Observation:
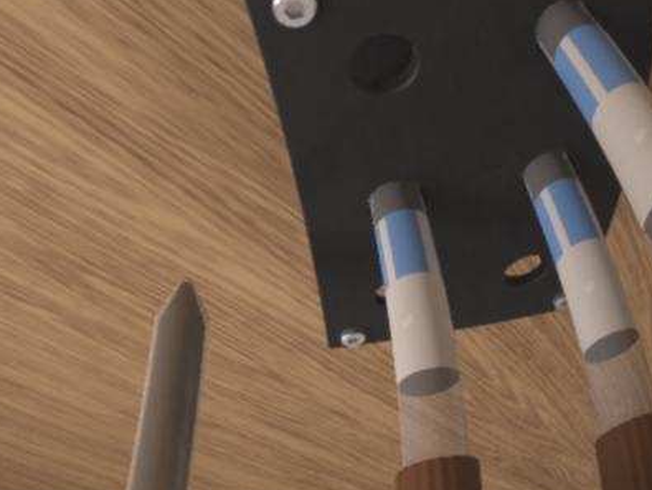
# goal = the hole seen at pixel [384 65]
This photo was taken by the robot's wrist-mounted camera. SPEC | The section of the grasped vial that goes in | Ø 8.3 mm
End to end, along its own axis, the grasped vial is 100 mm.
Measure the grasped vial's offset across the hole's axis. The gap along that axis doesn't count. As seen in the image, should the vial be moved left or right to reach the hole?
Right
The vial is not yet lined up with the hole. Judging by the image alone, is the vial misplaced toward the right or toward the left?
Toward the left
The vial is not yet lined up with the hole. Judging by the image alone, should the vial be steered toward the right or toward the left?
Toward the right
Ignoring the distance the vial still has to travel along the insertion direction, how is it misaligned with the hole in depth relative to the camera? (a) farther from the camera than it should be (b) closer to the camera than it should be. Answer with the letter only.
a
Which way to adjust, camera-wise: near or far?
Near.
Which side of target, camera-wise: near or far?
Far.
